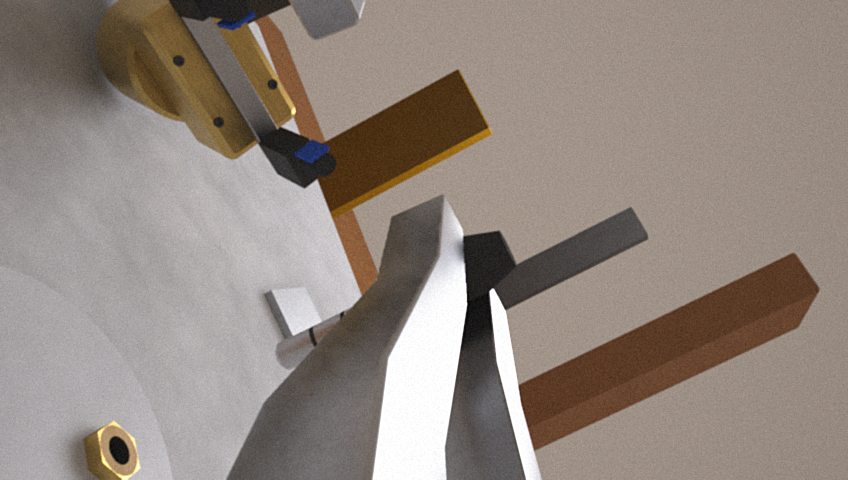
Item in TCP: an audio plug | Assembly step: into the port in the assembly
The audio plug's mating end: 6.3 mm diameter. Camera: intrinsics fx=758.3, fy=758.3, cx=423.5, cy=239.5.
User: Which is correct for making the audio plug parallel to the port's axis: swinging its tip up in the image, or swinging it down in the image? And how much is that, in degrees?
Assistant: Down, 1°
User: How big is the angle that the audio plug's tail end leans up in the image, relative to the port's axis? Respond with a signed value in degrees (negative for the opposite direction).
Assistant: -1
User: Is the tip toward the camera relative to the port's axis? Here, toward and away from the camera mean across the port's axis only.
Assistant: Yes
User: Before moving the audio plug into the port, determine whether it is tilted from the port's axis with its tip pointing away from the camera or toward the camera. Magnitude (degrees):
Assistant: Away, 2°
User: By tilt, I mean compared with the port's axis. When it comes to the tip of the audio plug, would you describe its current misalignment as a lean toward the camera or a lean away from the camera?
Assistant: Away
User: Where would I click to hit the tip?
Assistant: [280, 358]
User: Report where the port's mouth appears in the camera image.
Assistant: [119, 450]
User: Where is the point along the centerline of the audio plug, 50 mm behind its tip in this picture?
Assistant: [490, 257]
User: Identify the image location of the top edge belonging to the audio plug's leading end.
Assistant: [276, 348]
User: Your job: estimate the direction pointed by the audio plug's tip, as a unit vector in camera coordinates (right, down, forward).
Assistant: [-0.88, 0.44, 0.16]
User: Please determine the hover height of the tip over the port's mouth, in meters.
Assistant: 0.044 m
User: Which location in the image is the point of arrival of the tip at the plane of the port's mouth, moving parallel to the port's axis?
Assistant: [110, 445]
